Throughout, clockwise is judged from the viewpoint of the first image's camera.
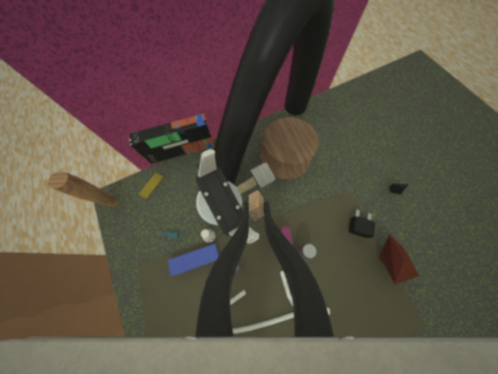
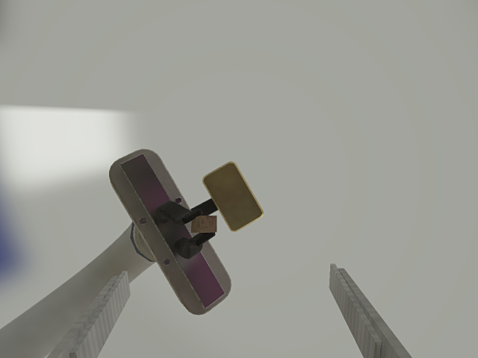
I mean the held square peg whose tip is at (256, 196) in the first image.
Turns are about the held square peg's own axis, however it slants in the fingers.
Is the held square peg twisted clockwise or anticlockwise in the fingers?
Anticlockwise
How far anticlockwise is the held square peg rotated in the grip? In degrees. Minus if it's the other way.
32
